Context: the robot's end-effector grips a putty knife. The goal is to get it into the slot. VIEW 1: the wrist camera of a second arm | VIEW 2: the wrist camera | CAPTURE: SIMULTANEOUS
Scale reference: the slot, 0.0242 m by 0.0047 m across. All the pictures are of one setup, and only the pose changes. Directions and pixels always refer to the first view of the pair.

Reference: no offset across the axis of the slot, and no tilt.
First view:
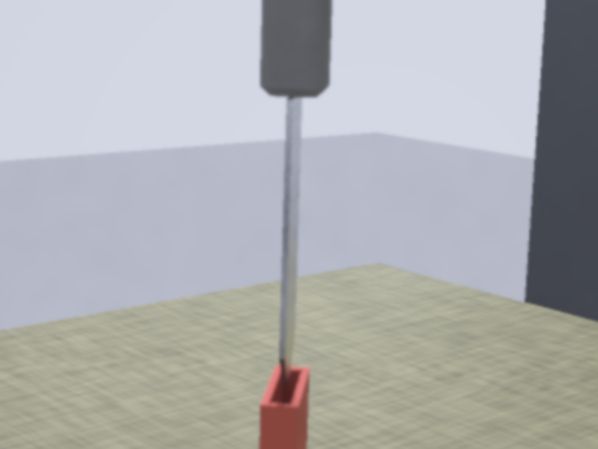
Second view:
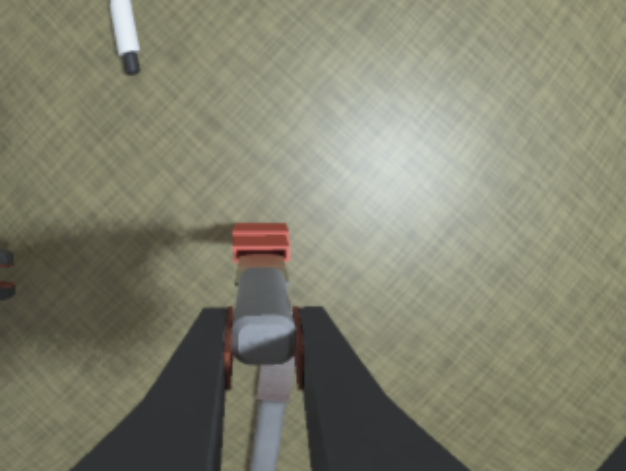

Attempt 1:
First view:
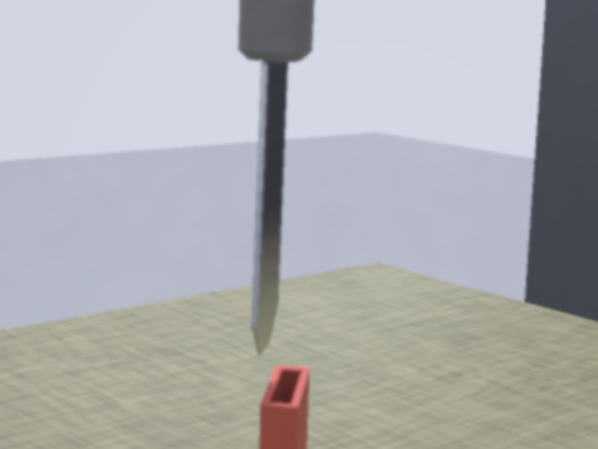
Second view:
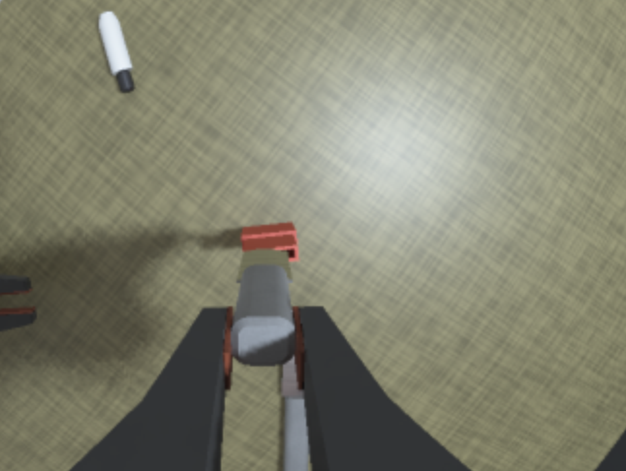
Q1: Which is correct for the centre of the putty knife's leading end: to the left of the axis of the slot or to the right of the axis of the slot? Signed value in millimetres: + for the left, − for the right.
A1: 5
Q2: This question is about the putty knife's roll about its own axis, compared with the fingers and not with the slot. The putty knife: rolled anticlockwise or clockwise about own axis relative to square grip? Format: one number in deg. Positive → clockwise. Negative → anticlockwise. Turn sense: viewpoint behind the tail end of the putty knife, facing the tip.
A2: 0
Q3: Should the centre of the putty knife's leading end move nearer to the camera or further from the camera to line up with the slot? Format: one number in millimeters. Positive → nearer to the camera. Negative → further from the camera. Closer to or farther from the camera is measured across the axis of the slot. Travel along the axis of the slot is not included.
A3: -2

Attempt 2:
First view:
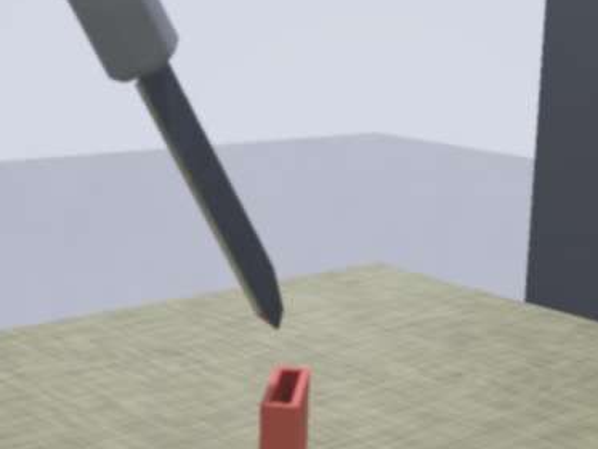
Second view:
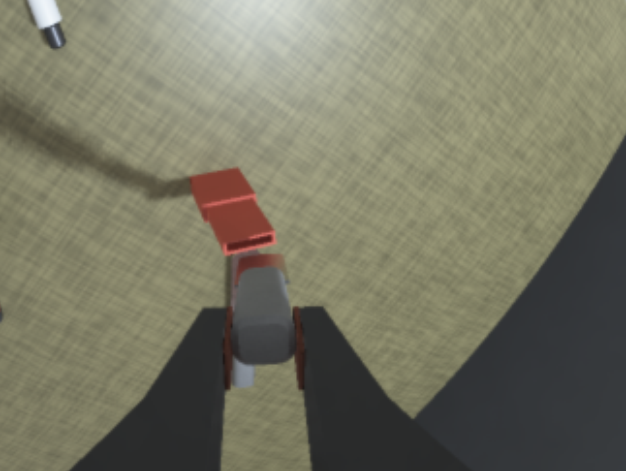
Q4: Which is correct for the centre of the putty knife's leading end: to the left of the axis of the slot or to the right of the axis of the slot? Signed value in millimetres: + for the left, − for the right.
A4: 2
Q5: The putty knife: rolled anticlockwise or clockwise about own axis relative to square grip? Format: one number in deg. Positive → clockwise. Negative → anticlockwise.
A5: -5
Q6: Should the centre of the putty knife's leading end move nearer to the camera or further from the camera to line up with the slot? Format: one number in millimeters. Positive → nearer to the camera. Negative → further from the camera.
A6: 2
